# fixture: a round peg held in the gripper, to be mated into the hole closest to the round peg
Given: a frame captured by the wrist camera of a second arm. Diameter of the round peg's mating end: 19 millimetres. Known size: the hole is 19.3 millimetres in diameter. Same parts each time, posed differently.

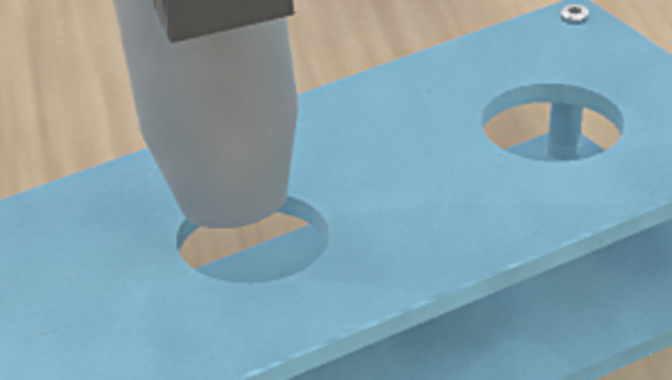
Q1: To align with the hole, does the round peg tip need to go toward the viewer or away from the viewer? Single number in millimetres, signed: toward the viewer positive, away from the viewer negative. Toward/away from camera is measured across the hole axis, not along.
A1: -1.6
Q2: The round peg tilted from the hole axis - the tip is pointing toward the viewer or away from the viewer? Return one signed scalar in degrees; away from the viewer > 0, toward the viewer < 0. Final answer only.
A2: -4.3

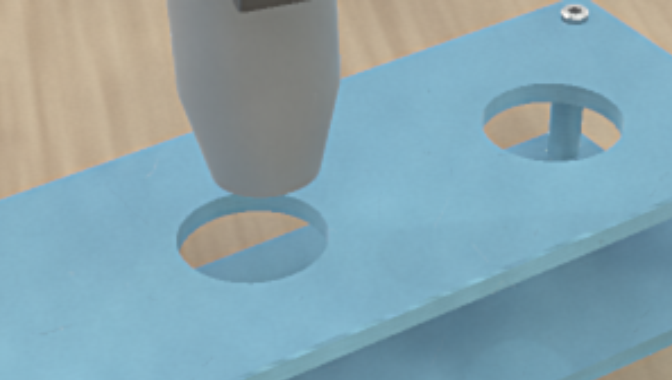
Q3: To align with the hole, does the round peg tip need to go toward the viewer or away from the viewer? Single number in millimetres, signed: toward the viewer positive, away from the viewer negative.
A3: -3.4
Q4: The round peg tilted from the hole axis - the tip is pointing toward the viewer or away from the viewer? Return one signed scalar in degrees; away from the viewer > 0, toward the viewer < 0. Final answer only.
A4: -4.3

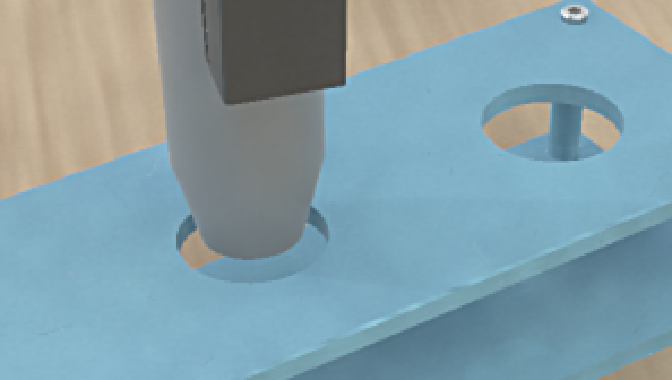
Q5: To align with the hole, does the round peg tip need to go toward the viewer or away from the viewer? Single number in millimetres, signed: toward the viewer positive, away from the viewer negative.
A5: 0.0
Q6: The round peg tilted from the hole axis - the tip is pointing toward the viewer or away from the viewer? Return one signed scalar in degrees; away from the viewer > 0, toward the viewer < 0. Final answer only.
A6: 0.0

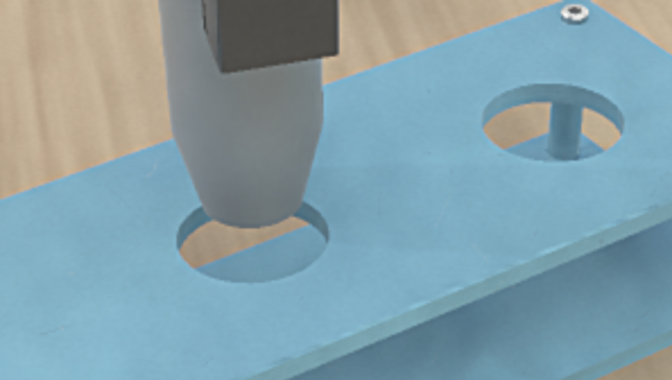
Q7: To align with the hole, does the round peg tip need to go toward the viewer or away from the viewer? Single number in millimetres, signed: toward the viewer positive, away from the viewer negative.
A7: 7.6
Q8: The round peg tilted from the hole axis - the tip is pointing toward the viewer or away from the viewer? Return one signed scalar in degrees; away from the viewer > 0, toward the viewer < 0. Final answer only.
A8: 0.0

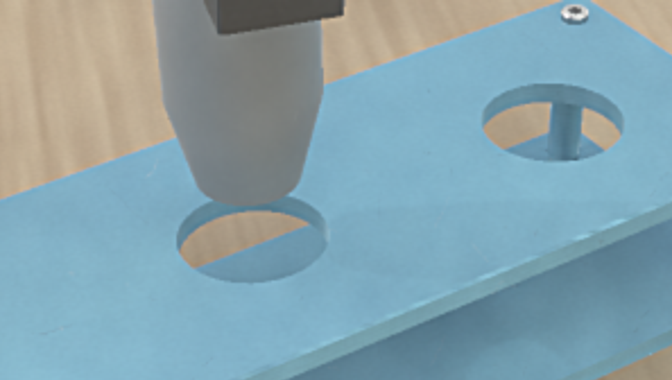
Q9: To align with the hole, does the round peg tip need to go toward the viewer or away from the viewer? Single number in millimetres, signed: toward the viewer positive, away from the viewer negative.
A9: 0.1
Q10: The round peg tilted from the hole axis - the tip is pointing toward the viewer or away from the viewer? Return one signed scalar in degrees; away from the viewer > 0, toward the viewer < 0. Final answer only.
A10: 0.0

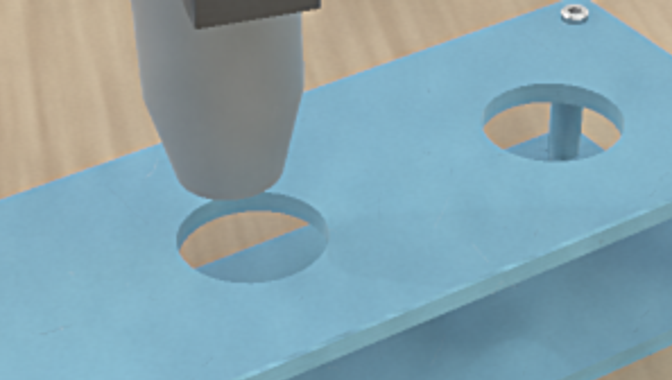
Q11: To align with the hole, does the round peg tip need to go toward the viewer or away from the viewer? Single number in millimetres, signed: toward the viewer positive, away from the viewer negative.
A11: -0.7
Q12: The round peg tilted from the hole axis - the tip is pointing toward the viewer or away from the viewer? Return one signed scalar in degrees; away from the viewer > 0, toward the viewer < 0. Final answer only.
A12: 0.3

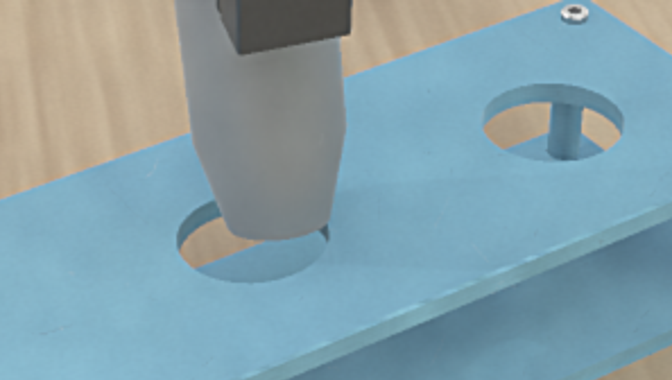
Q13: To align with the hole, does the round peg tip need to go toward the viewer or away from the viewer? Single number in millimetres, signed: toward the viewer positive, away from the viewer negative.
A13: 0.7
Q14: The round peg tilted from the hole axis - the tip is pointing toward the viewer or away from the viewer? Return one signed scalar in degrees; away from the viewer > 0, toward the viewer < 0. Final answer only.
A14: -13.5

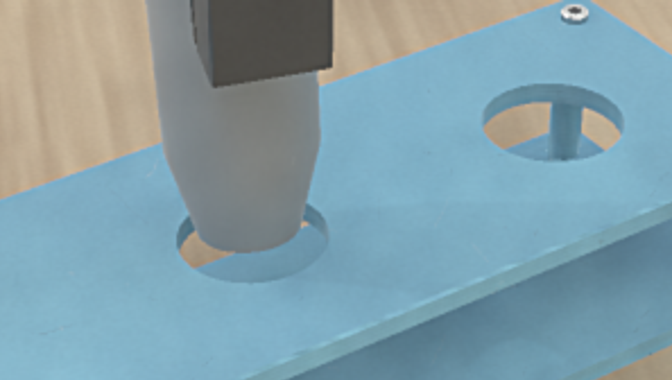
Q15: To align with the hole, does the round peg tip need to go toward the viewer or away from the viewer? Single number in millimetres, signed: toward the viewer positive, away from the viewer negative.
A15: -1.8
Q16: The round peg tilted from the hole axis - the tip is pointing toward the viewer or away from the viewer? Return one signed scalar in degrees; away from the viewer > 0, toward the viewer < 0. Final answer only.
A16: -4.2
